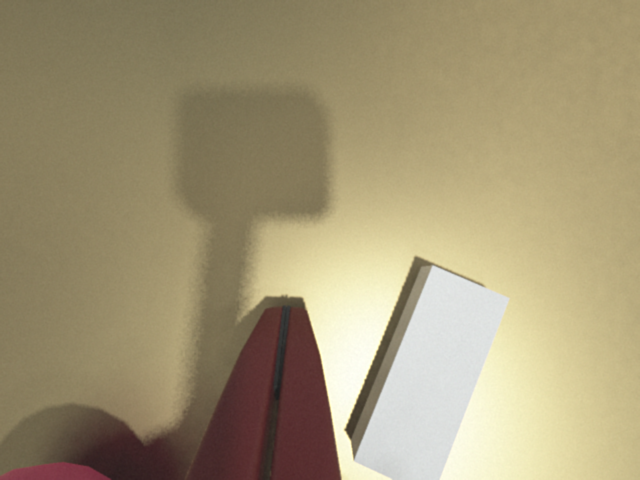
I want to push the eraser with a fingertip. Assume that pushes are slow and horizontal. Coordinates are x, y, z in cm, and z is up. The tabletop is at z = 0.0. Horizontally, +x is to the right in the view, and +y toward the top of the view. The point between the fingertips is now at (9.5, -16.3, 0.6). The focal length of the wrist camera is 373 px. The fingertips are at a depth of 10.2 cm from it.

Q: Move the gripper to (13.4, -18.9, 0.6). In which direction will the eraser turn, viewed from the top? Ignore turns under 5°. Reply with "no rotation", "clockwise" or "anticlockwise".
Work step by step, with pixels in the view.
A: The push goes from (287, 312) to (430, 412).
In the view, it goes mostly right.
The center of mass is at (426, 372).
The push's line passes below the center of mass.
Pushing right, below the center of mass, turns it counterclockwise.
Answer: anticlockwise
